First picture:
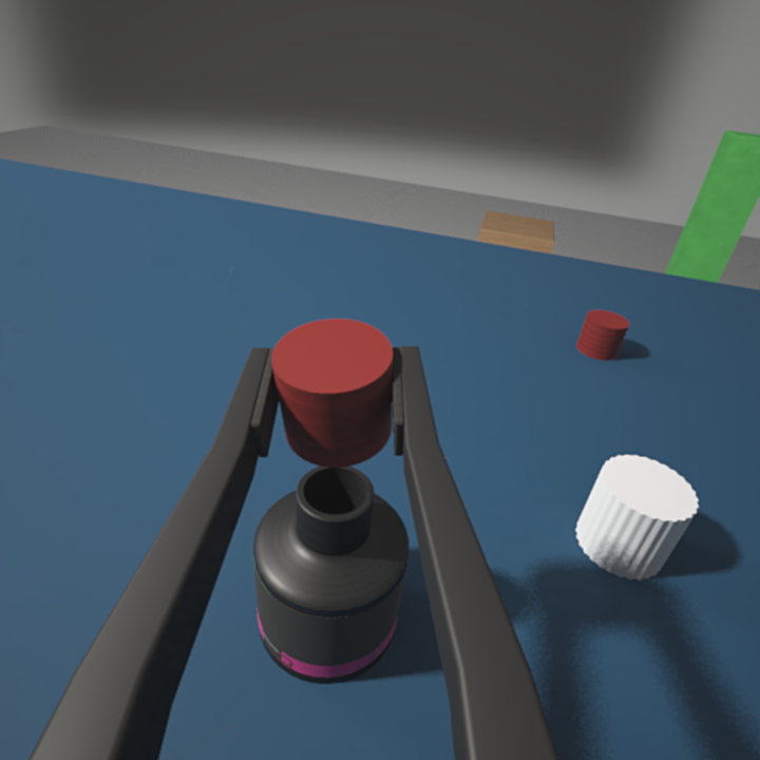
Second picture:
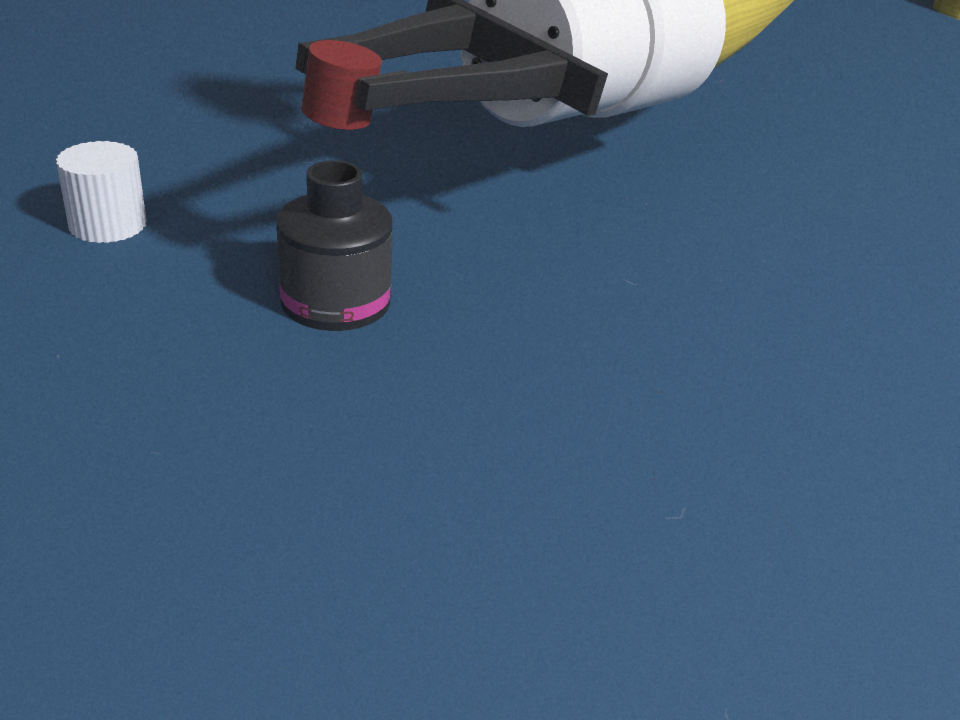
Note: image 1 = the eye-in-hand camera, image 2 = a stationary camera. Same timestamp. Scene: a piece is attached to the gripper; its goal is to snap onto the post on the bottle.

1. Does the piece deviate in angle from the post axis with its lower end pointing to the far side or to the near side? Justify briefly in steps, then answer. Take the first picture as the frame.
If it were straight, the piece would be seen about 51° from end-on
It's seen about 44° from end-on
Its back end leans 51 - 44 = 7° to the near side, so its lower end points to the far side
=> Far side
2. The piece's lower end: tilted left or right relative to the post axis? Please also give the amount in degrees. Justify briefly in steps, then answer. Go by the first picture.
Lower end at (339, 427)
20 mm back along its center line: (333, 361)
If it were straight, that would be at (343, 354)
The difference has a component of 9.6 px left
At about 4.71 px/mm, that's 9.6 / 4.71 = 2.0 mm
Its back end leans asin(2.0 / 20) = 6° that way, so its lower end points right
=> Right, 6 degrees
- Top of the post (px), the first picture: (335, 490)
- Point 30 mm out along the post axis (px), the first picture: (341, 397)
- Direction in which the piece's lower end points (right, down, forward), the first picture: [0.01, 0.75, 0.66]
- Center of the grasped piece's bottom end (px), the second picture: (336, 114)
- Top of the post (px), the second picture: (334, 172)
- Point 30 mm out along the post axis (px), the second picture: (333, 94)
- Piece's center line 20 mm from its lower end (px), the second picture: (344, 60)
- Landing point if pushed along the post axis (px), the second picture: (336, 171)
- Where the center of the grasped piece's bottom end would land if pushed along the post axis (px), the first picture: (335, 493)
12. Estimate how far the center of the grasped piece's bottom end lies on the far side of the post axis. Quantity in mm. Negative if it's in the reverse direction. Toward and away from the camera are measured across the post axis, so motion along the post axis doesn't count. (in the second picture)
0.7
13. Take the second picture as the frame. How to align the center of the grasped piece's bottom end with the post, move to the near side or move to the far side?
Near side
